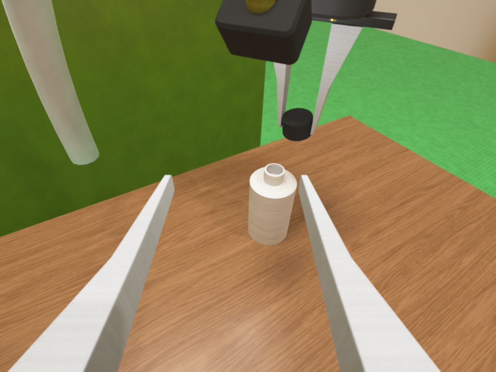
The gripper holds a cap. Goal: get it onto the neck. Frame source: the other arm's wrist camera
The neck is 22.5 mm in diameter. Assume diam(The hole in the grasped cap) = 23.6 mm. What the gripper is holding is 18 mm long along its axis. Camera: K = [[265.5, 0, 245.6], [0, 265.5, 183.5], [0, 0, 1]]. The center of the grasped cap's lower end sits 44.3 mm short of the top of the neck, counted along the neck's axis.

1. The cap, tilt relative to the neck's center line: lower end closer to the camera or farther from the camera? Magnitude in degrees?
Farther, 7.1°
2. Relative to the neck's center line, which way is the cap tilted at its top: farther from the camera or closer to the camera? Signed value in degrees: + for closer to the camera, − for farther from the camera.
7.1
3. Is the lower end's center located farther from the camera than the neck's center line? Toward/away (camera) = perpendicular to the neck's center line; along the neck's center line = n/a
Yes
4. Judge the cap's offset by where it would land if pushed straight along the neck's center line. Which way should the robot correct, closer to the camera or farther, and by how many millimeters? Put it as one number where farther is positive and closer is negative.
-9.2 mm
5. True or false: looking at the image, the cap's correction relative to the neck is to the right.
False
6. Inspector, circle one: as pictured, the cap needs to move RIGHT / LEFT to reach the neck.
Left
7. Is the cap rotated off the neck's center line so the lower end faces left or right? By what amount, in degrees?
Right, 9.1°
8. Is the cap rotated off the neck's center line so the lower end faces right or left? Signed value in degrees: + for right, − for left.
9.1
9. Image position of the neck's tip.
(274, 169)
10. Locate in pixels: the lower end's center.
(297, 131)
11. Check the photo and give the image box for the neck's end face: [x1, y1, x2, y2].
[264, 163, 284, 176]
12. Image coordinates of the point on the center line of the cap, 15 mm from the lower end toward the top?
(297, 119)
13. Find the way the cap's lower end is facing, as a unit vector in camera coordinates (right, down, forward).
[0.16, 0.65, 0.74]
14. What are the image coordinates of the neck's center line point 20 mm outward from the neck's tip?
(276, 154)
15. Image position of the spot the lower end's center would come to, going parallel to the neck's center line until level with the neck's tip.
(291, 166)
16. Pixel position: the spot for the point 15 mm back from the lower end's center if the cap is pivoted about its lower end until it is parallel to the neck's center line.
(299, 118)
